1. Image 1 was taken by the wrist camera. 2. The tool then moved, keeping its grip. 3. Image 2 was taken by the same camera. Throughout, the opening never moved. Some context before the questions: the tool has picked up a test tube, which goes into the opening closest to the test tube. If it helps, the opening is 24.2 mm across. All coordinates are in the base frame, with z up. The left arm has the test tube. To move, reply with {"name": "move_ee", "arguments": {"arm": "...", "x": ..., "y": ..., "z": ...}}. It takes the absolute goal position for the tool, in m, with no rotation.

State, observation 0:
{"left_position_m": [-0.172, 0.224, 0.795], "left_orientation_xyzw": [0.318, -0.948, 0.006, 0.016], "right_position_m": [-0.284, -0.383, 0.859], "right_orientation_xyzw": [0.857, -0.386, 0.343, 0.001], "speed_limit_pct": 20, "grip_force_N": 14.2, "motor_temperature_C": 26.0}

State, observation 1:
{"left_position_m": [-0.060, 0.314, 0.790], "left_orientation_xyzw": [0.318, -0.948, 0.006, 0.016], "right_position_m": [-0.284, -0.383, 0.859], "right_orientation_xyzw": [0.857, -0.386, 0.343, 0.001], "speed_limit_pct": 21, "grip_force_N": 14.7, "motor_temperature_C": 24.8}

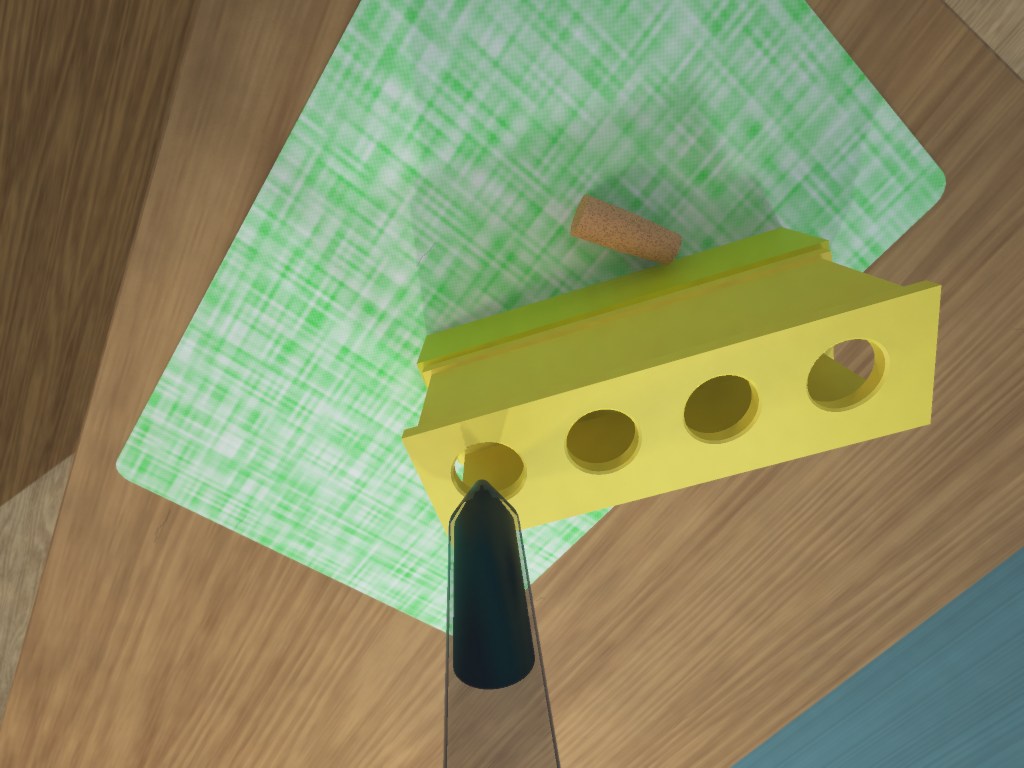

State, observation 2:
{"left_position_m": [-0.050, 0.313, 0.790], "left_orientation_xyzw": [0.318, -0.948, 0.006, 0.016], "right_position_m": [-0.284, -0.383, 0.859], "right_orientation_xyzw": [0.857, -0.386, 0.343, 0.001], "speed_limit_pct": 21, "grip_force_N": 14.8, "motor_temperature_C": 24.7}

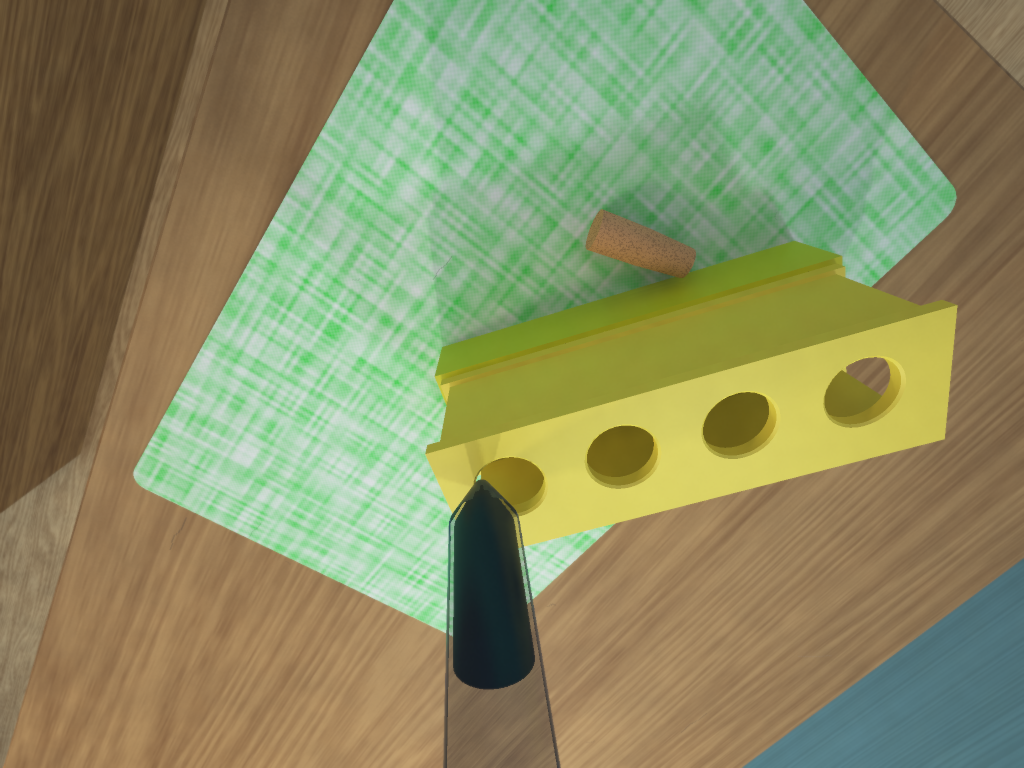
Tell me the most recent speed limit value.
21%
